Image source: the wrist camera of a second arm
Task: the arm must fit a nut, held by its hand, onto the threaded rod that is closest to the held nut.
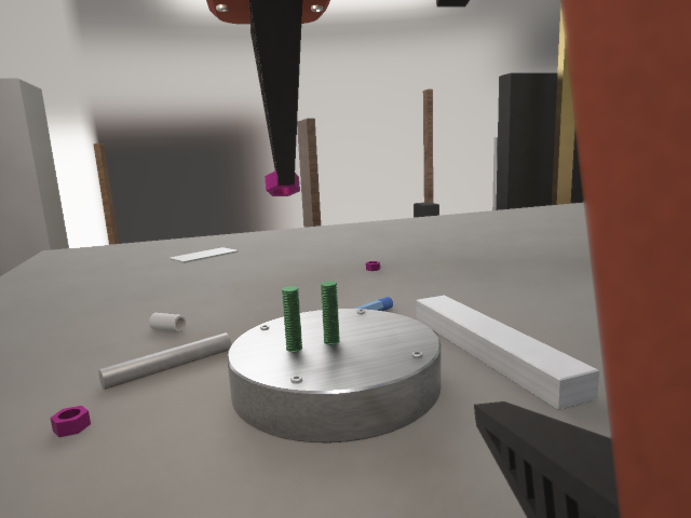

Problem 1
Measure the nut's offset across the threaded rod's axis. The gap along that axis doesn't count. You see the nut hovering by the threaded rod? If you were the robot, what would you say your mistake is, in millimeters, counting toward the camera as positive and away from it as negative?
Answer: +5.6 mm
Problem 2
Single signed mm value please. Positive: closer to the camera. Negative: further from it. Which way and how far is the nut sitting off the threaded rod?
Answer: 5.6
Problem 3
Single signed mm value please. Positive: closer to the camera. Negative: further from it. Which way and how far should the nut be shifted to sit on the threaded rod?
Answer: -5.6
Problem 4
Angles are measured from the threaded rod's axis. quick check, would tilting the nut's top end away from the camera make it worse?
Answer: yes
